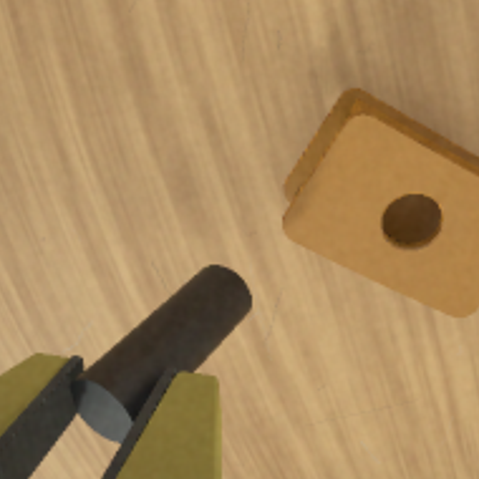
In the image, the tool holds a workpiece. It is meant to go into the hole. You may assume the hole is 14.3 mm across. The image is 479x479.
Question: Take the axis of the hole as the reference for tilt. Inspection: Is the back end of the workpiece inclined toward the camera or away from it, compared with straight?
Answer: The back end is inclined 2° toward the camera.

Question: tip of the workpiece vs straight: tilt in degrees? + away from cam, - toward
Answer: +2°

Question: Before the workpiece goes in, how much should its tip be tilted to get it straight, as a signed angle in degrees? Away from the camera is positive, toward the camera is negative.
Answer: -2°

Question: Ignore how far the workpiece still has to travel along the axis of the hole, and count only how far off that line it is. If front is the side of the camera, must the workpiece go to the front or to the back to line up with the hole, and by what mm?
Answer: To the front, 7.9 mm.

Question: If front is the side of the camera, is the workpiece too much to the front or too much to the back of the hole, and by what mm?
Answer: Too much to the back, 7.9 mm.

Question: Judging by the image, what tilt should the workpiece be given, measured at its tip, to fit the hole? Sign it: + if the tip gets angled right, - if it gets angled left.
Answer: -24°

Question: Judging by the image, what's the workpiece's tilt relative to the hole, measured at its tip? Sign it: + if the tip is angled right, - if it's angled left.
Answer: 24°

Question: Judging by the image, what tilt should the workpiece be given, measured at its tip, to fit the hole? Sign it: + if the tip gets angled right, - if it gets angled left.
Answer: -24°

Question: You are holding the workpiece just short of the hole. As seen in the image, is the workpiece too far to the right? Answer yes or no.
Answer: No

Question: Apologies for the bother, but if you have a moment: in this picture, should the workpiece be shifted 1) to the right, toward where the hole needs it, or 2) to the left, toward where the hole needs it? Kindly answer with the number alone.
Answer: 1
